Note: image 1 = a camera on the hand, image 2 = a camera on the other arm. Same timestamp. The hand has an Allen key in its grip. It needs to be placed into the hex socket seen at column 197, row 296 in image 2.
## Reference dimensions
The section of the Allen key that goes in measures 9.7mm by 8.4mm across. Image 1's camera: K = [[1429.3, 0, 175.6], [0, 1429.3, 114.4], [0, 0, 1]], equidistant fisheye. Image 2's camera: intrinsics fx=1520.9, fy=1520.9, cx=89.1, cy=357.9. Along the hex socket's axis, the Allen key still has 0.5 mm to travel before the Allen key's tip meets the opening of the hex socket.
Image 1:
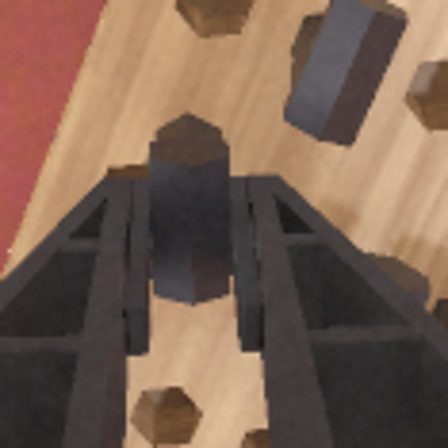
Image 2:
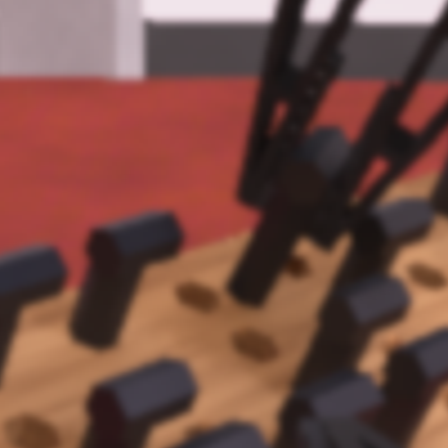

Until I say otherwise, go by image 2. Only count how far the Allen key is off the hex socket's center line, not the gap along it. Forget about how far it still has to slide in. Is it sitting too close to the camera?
No

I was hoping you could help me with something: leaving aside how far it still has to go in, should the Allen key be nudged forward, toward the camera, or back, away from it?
forward

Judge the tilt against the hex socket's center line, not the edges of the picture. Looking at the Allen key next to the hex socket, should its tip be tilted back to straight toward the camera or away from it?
Its tip should be tilted back toward the camera.

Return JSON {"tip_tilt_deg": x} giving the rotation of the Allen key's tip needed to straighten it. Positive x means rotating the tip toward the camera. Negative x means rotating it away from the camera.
{"tip_tilt_deg": 3}

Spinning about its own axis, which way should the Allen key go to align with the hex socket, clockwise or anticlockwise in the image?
It should go clockwise.

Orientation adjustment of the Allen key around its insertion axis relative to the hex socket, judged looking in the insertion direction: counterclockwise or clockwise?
clockwise

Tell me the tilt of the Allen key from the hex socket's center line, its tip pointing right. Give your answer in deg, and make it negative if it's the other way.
-4

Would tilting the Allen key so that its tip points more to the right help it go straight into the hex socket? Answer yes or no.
yes
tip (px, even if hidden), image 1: [188, 146]
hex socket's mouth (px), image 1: [133, 198]
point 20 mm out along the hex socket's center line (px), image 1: [114, 255]
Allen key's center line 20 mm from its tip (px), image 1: [190, 205]
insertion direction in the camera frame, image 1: [0.08, -0.28, 0.96]
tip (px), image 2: [245, 294]
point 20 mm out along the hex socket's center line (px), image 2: [231, 212]
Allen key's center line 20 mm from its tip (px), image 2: [286, 217]
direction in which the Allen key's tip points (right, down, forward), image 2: [-0.32, 0.70, 0.64]
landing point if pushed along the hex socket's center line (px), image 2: [244, 296]
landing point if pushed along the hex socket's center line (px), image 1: [189, 144]

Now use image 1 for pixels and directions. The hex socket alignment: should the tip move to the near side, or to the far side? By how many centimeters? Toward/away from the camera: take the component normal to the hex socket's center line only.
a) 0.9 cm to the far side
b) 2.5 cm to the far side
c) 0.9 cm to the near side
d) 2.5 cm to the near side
a
